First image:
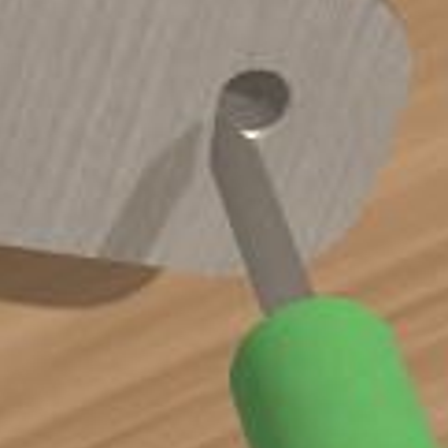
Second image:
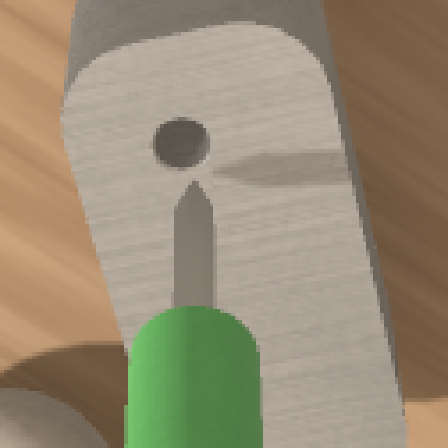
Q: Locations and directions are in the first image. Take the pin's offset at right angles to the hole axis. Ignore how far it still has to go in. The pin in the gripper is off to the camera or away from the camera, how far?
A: To the camera, 1.2 mm.
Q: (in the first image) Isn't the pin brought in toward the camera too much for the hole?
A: Yes
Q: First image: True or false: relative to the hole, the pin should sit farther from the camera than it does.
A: True
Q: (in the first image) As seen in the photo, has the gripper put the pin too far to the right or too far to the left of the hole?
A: It has put it too far to the left.
